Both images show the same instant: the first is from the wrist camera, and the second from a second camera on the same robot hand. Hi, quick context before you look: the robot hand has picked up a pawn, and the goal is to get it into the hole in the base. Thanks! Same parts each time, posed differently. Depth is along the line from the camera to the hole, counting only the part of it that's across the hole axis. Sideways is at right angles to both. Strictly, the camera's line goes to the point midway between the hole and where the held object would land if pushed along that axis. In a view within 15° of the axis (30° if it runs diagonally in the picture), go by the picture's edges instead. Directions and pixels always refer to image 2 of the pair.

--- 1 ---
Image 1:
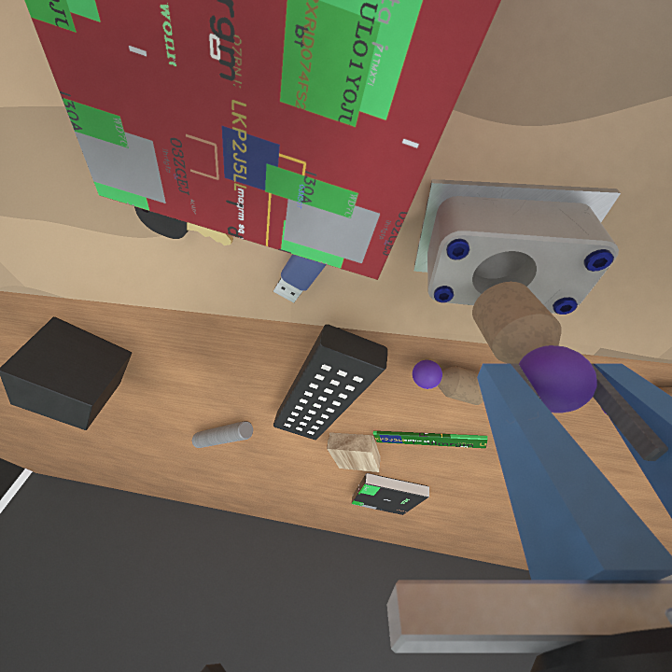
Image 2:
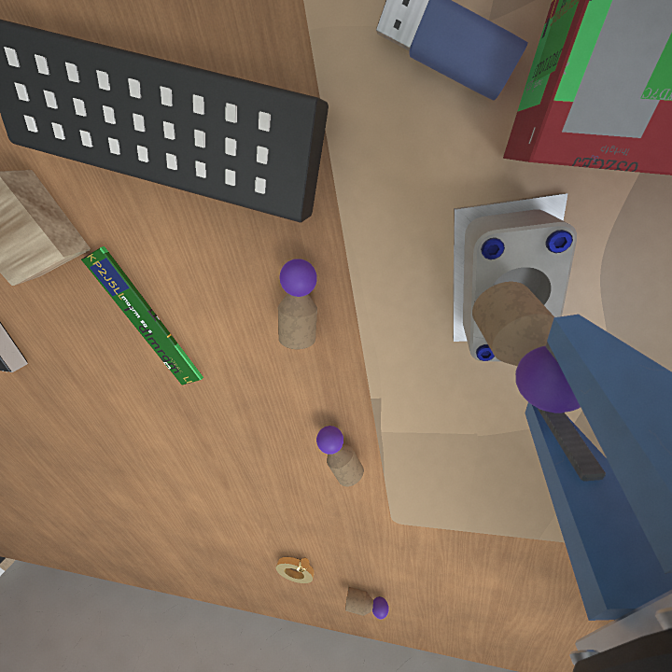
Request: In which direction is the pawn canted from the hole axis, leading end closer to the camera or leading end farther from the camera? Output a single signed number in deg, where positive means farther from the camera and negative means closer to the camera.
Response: -14

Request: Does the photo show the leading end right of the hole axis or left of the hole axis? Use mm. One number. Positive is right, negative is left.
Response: -7
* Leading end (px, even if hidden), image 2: (500, 305)

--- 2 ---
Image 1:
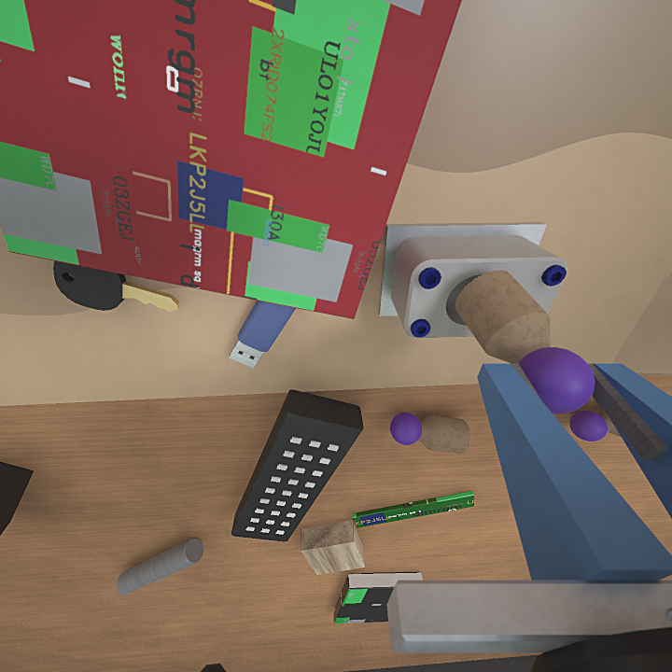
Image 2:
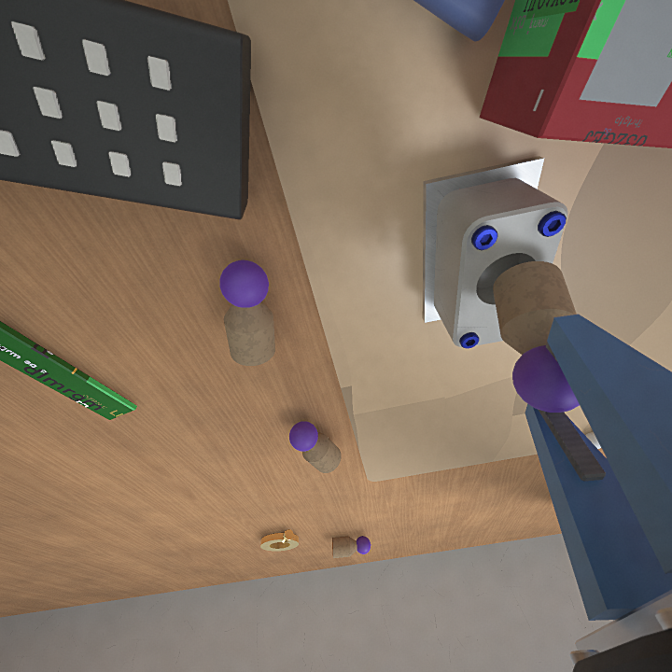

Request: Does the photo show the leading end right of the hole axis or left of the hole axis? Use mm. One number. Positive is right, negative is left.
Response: 3
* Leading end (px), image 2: (526, 283)

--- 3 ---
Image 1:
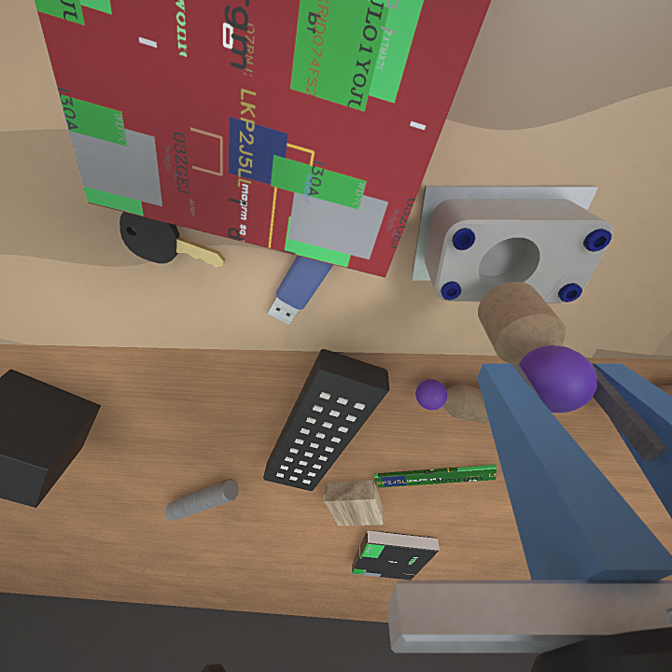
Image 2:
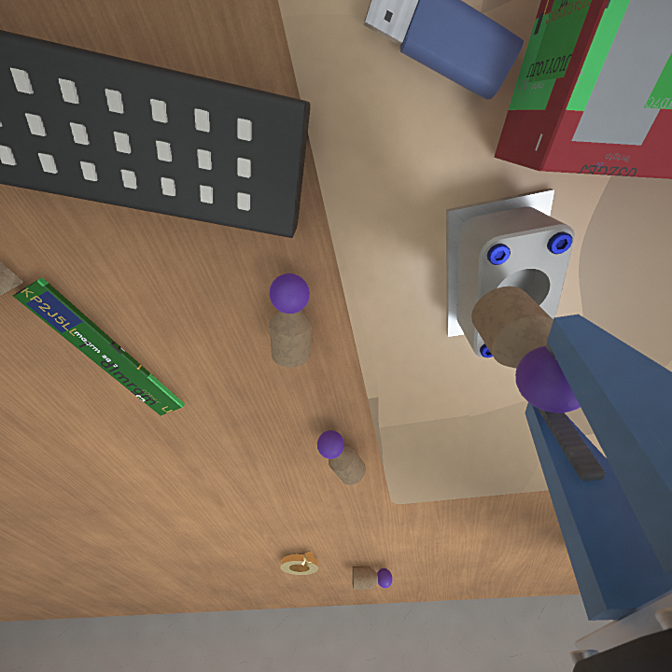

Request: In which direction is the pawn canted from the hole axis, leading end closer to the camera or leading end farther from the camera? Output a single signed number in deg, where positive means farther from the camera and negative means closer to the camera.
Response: 0

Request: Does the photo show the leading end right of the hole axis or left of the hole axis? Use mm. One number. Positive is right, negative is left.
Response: -9
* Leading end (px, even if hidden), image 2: (499, 310)

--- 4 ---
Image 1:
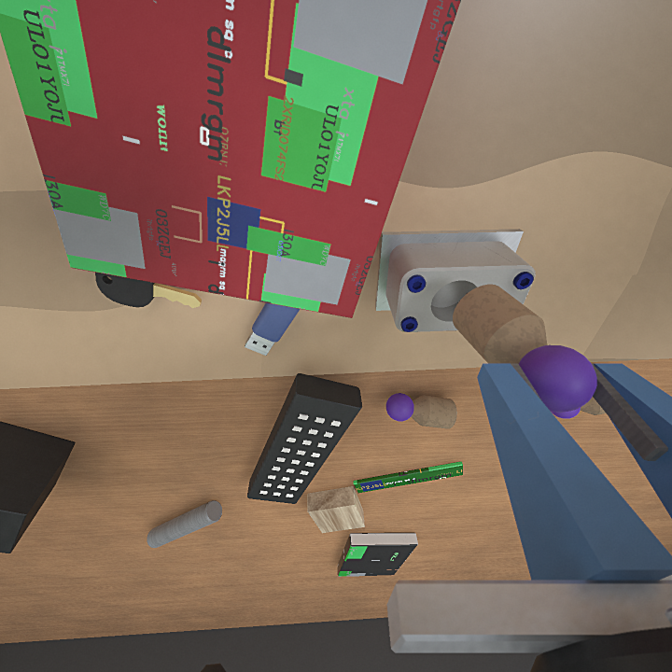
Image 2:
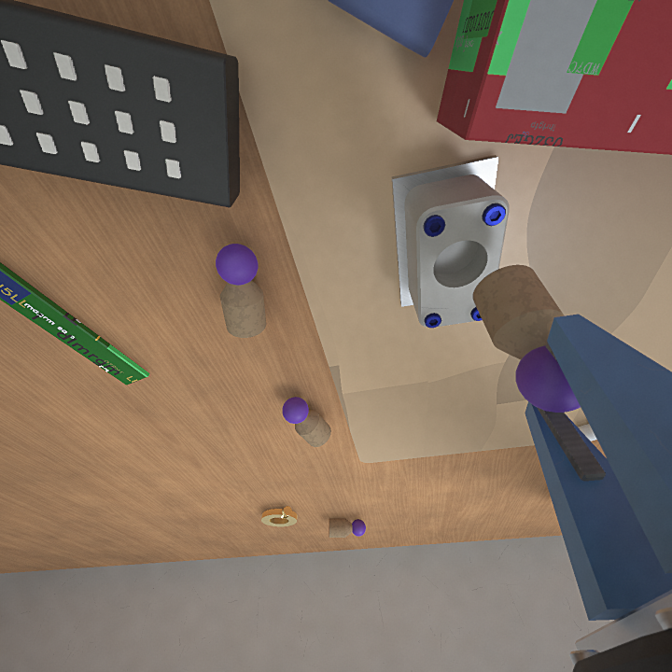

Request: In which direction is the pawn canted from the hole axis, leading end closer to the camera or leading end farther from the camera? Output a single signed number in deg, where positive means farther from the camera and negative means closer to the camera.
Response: -10

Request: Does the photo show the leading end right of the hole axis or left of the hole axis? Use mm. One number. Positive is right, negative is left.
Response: 7
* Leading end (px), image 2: (502, 287)

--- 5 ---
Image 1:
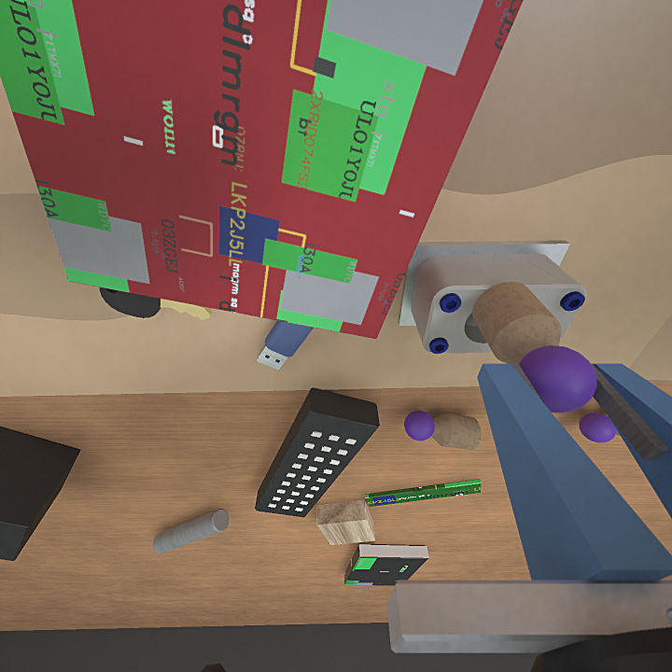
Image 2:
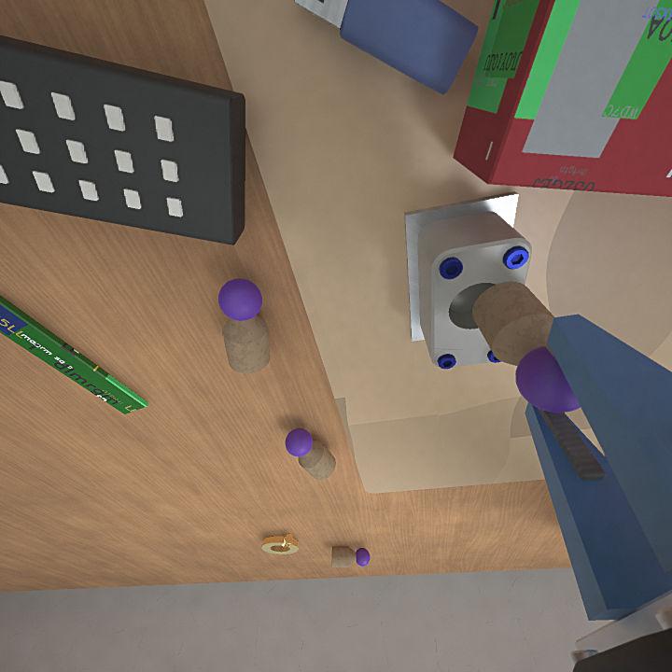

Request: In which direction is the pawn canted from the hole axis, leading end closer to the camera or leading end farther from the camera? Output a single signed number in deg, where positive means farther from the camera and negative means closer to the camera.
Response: 1

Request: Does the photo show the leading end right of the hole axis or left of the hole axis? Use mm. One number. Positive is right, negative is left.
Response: 6
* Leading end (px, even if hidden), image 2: (500, 305)
